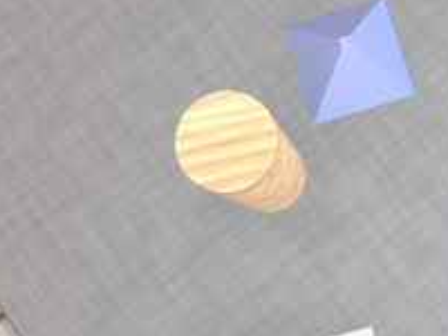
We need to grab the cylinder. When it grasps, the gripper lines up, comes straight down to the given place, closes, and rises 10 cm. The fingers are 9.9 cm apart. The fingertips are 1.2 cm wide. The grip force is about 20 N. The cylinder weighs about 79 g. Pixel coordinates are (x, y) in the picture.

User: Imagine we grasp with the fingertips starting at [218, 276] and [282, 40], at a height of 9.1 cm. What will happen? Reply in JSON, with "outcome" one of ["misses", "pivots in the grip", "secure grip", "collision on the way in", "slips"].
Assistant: {"outcome": "secure grip"}
